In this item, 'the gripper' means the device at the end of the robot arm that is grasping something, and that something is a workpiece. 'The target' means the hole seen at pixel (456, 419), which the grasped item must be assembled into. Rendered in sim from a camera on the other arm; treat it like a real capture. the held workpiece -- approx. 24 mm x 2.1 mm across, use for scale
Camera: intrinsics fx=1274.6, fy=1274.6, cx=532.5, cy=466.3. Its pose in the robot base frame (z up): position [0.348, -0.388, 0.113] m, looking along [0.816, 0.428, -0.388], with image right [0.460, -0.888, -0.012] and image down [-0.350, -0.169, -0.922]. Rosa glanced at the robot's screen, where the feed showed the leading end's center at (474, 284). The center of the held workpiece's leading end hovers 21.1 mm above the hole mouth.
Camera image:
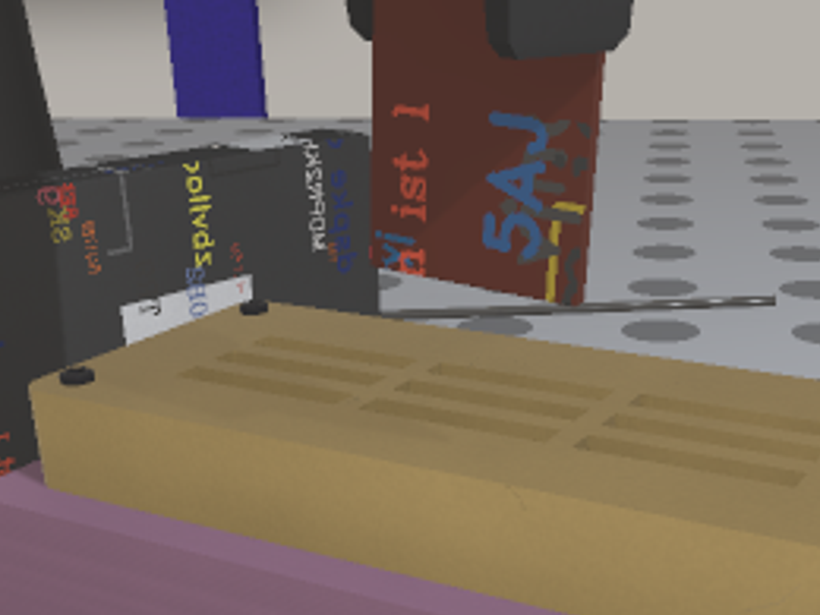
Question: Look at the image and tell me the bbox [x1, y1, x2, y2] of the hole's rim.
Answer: [356, 397, 561, 442]
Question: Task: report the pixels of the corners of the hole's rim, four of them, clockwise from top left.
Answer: (356, 408), (376, 397), (561, 430), (544, 442)
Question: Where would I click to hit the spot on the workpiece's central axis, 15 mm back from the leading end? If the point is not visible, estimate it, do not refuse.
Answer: (481, 137)
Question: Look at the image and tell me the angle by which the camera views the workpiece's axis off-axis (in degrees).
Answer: 74
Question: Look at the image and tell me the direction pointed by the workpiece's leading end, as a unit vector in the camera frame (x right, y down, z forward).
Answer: [-0.07, 0.91, 0.41]
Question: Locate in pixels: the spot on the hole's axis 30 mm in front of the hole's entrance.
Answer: (447, 170)
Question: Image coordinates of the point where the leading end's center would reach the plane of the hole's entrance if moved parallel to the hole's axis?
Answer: (479, 471)
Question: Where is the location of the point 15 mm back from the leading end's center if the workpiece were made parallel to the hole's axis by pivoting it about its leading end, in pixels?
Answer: (469, 136)
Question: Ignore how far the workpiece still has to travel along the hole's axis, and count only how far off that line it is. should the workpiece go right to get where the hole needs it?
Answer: no
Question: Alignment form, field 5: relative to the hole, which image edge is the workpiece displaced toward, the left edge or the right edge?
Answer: Right edge
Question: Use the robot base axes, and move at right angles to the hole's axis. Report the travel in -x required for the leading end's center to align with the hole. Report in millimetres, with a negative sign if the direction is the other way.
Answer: -12.9
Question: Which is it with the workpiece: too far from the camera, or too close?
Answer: Too close to the camera, 16.5 mm.
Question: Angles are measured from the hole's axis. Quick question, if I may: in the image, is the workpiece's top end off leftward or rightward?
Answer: It is off 4° rightward.
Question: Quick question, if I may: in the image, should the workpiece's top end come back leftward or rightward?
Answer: It should come back 4° leftward.
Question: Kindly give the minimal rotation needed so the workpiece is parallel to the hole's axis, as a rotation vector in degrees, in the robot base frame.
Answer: [-5, -1, 0]
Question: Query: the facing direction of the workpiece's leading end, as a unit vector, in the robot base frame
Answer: [-0.01, 0.08, -1.00]
